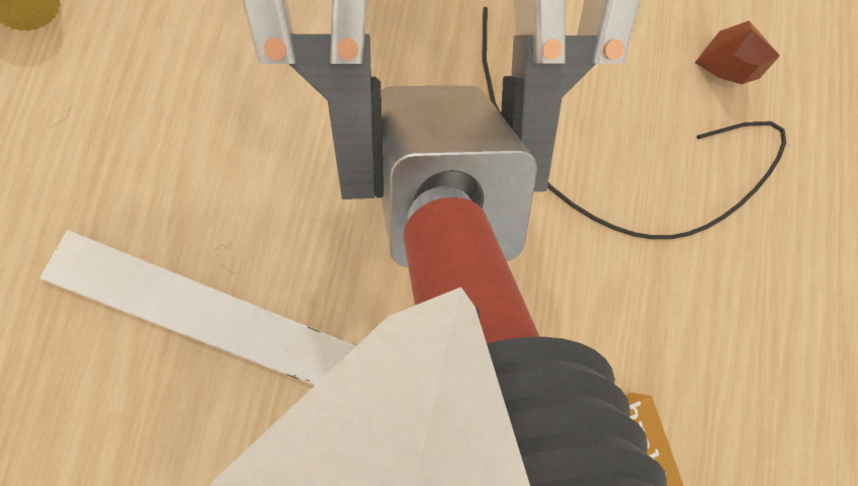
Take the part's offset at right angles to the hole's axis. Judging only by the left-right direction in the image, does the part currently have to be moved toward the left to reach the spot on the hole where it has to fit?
No
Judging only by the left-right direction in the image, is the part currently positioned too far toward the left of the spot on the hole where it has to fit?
Yes
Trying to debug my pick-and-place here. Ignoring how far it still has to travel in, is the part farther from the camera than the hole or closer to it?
Farther
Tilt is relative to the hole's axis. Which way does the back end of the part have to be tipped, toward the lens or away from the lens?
Toward the lens
